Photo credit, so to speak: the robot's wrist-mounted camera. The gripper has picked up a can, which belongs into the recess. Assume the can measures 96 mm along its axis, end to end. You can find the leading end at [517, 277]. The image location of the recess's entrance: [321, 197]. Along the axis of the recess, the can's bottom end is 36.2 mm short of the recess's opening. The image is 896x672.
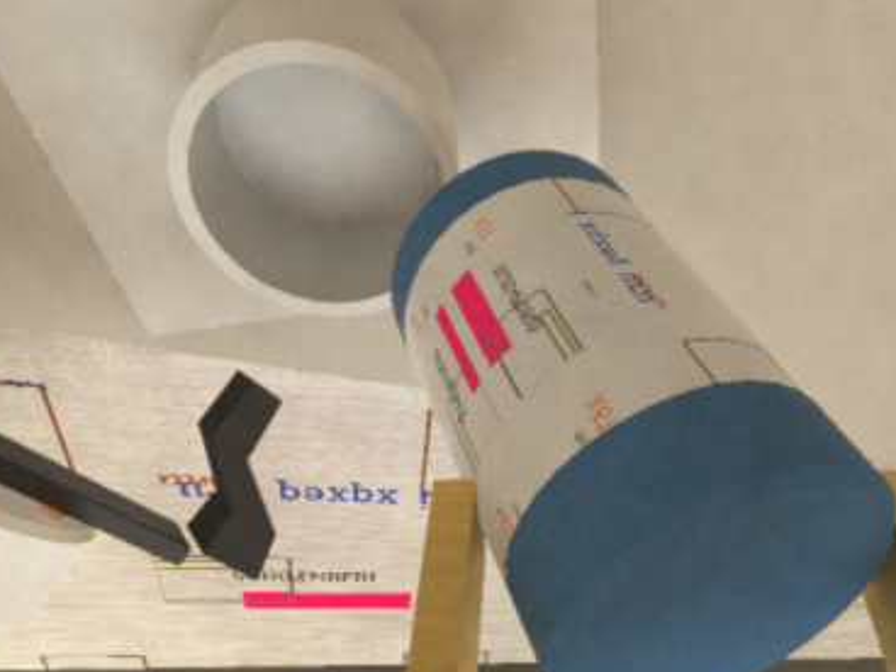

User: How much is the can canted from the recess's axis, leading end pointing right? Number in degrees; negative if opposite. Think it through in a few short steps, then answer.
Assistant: Leading end at [517, 277]
50 mm back along its center line: [606, 419]
If it were straight, that would be at [543, 427]
The difference has a component of 63.3 px right
At about 5.31 px/mm, that's 63.3 / 5.31 = 11.9 mm
Its tail end leans asin(11.9 / 50) = 14° that way, so its leading end points left
Answer: -14
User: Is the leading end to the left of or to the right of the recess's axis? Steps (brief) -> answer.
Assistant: Leading end at [517, 277], recess at [321, 197]
Gap along the axis ≈ 36.2 mm
Pushed straight in, it lands at [503, 199]
Its miss has a component of 182.2 px right
Scale that way ≈ 4.03 px/mm
Offset = 182.2 / 4.03 = 45.2 mm
Answer: Right
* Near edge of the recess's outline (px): [307, 62]
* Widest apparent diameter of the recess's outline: 270 px
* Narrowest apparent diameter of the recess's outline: 226 px
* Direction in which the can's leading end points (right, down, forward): [-0.36, -0.71, 0.61]
